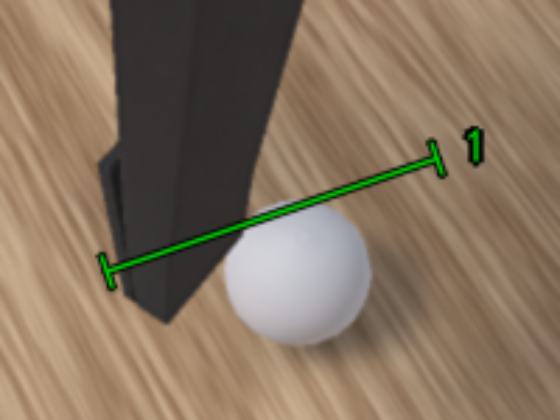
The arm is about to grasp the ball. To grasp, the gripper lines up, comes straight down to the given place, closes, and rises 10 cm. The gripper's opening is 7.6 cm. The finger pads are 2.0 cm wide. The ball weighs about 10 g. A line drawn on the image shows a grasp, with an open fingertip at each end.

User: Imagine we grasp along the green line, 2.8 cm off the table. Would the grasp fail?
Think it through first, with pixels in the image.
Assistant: Open fingertips: (106, 271) and (436, 158)
Way in: clear.
The fingers overlap it by 0.4 cm from their tips.
They meet a corner or a slope.
That's too steep for friction to hold.
Answer: Yes
